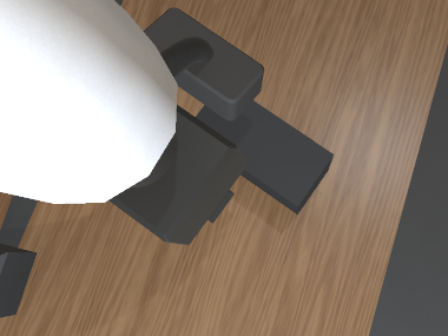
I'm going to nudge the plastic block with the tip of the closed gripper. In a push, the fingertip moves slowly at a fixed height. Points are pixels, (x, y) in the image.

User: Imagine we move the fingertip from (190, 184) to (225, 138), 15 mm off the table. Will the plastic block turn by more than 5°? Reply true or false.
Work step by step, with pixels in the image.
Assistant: In the image, it goes mostly up.
The center of mass is at (262, 151). Projected to the push's height, it's at (264, 155).
The push's line passes left of the center of mass.
Pushing up, left of the center of mass, turns it clockwise.
Answer: true
